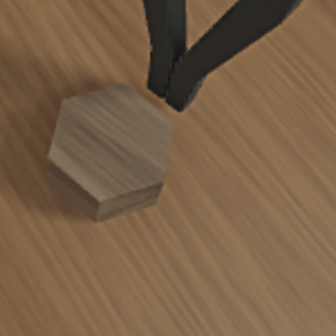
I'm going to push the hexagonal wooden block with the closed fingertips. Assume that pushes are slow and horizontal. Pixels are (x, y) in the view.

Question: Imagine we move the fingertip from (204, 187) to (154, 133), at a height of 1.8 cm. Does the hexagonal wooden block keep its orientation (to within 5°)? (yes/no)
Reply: no
